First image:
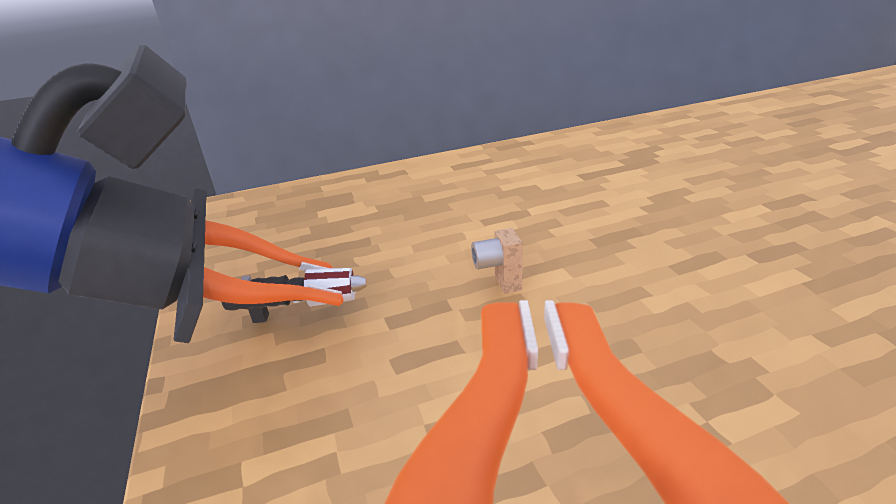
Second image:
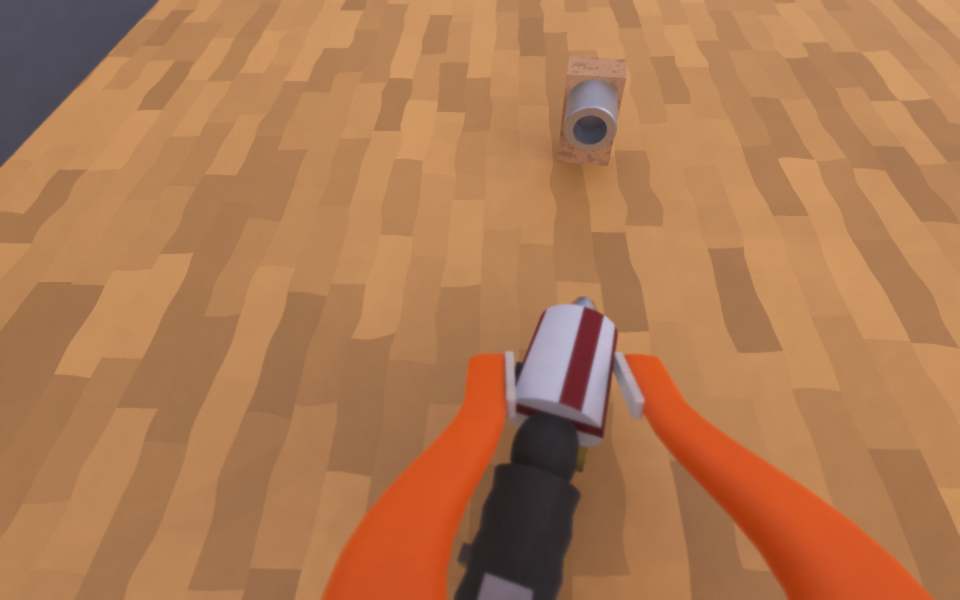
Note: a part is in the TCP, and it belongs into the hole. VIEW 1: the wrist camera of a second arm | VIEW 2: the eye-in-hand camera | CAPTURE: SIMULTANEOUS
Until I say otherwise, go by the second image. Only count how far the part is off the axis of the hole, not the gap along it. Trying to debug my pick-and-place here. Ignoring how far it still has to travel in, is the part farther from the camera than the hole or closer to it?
Farther
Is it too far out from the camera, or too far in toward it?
Too far out from the camera, 4 mm.
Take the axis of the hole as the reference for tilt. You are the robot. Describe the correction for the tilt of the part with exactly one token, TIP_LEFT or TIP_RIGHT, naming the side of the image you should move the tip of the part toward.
TIP_LEFT
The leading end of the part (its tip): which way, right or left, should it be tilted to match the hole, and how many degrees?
Left, 8.7°
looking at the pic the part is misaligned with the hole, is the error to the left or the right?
to the right
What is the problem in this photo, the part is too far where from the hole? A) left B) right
B
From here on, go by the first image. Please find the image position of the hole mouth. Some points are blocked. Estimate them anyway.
[474, 255]
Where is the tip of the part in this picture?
[366, 282]
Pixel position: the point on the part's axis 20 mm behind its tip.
[329, 286]
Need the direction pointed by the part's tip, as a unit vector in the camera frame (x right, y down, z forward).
[1.00, -0.09, 0.02]
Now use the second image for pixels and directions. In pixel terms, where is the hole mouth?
[589, 130]
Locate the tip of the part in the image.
[584, 302]
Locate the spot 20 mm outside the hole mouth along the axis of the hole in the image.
[586, 173]
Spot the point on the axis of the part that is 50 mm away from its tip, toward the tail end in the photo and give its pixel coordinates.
[526, 520]
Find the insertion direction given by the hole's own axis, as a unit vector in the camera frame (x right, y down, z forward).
[0.17, -0.79, 0.58]
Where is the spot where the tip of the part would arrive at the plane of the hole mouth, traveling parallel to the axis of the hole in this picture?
[595, 141]
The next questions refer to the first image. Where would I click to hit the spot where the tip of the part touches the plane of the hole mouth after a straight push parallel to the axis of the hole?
[475, 263]
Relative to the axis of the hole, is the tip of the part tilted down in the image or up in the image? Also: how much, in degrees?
Down, 4.4°
